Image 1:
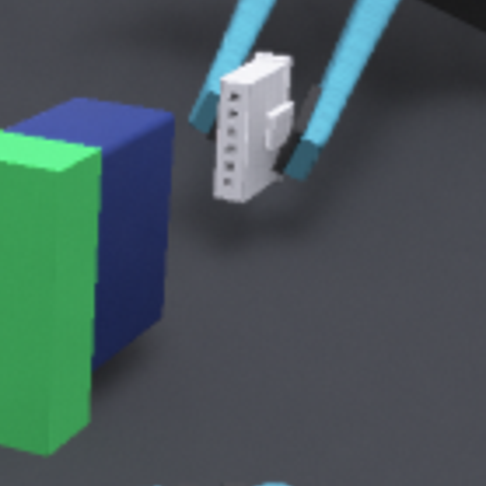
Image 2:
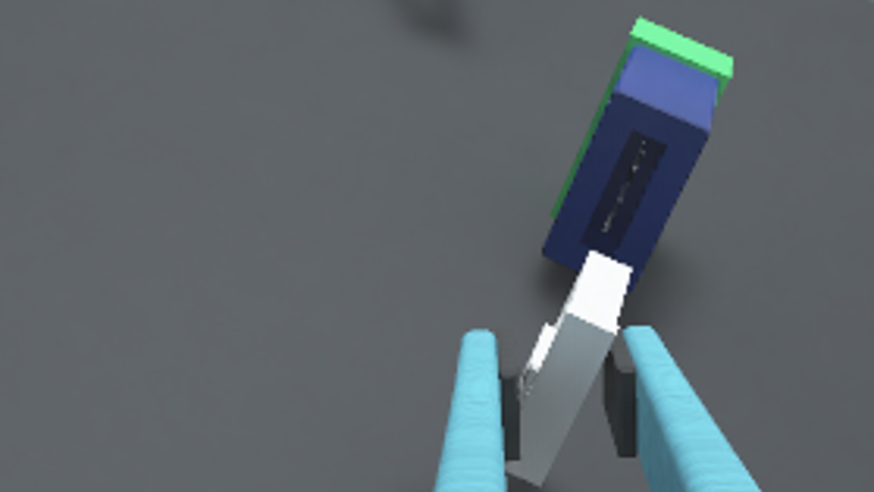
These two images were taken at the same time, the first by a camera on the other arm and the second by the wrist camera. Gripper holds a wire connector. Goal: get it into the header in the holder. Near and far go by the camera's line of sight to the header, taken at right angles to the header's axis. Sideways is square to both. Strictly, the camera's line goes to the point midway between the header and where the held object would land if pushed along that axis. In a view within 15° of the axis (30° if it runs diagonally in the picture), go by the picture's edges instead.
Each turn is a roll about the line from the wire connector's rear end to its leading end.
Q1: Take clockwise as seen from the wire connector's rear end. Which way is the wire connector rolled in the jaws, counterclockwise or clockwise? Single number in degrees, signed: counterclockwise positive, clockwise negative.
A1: -23
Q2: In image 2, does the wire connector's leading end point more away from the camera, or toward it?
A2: Away
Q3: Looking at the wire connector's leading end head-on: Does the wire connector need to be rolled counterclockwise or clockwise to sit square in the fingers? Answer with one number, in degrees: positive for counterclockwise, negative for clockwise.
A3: -23
